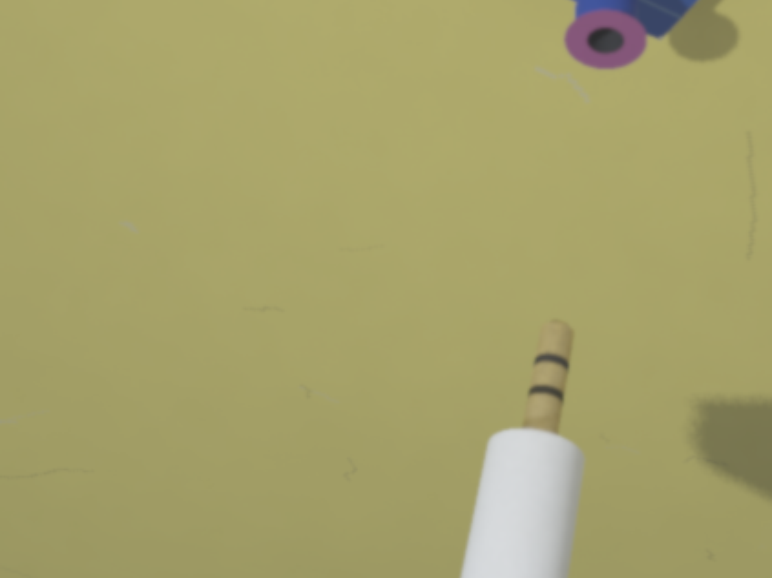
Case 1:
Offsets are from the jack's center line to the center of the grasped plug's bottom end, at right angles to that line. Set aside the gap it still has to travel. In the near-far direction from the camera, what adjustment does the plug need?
Move it nearer the camera.

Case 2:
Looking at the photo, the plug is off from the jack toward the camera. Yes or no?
No

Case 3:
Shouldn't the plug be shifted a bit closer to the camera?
Yes

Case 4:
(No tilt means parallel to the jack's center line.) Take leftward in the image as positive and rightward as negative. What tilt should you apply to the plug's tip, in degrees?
6°

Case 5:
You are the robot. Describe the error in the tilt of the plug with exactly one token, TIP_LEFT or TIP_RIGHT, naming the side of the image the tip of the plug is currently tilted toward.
TIP_RIGHT

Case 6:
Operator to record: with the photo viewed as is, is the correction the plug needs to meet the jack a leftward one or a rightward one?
Rightward

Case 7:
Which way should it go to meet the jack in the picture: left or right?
Right

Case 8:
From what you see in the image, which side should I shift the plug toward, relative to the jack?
The right
